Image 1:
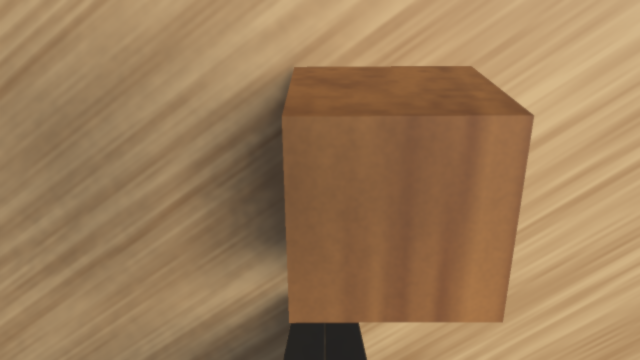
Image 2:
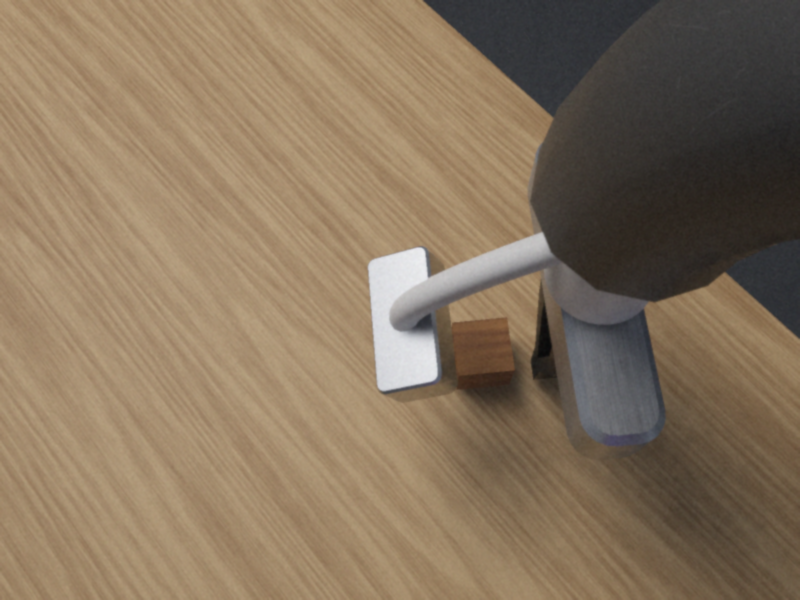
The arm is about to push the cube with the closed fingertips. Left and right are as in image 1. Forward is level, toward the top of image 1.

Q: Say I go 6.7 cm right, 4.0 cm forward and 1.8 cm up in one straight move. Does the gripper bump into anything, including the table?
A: Yes.
